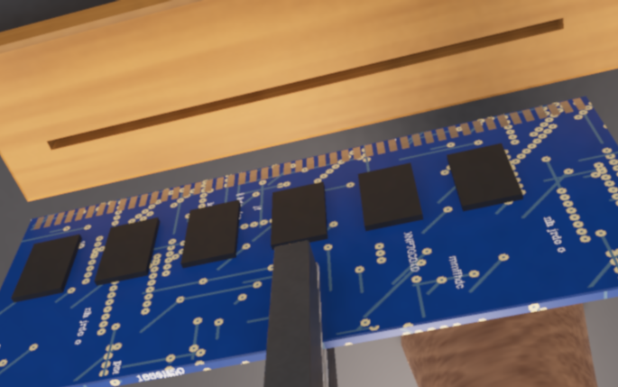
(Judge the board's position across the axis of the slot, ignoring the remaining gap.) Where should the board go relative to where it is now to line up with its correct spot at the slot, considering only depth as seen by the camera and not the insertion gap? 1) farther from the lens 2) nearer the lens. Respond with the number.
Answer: 2

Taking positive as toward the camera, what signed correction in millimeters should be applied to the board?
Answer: +5.6 mm

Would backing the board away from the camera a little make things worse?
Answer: Yes
